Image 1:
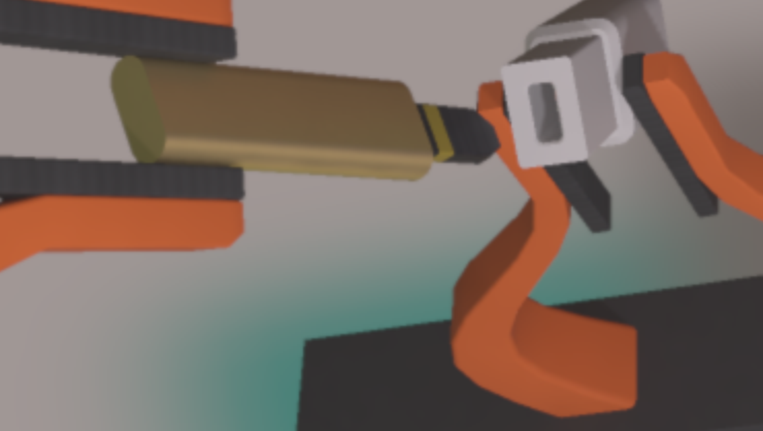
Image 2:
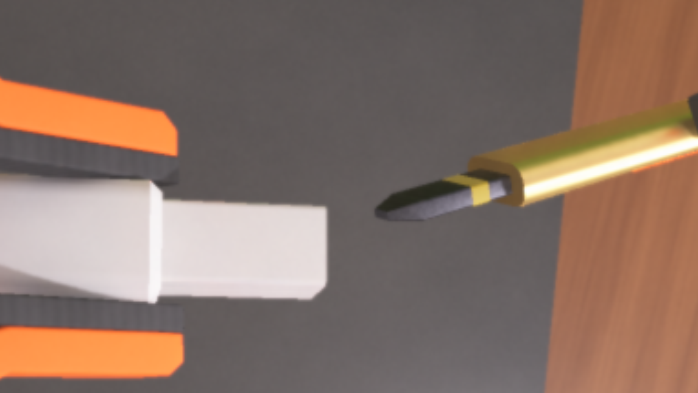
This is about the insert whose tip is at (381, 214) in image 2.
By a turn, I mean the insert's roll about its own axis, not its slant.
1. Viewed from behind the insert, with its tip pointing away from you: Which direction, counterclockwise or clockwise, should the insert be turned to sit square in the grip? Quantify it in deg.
clockwise, 20.8°

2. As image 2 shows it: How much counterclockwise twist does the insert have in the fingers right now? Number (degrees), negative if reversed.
-20.8
